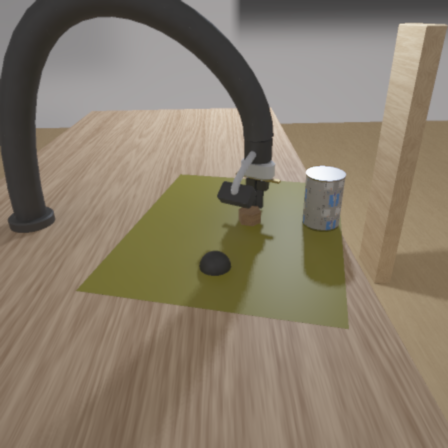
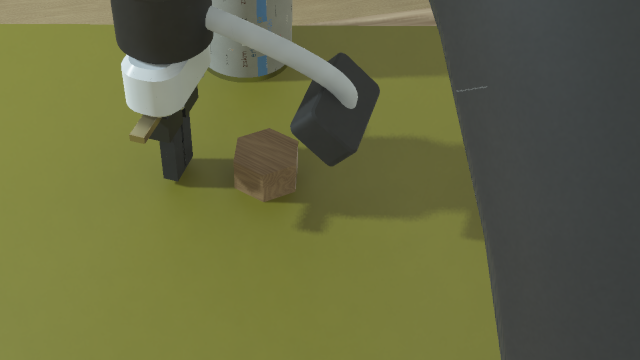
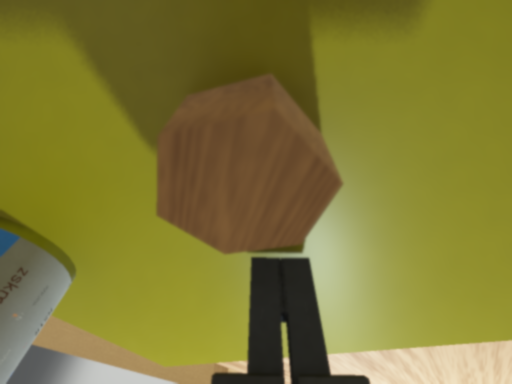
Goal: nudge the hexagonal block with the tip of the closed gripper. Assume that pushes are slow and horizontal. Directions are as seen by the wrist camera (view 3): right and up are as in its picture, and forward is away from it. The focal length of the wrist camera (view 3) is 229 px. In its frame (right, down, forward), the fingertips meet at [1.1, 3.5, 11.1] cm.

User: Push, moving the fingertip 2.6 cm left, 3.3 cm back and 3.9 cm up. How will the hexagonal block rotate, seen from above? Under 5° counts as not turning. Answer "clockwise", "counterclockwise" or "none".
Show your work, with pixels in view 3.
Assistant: The push goes from [279, 263] to [214, 180].
In view 3, it goes mostly up.
The center of mass is at [245, 171]. Projected to the push's height, it's at [247, 157].
The push's line passes left of the center of mass.
Pushing up, left of the center of mass, turns it clockwise.
Answer: clockwise
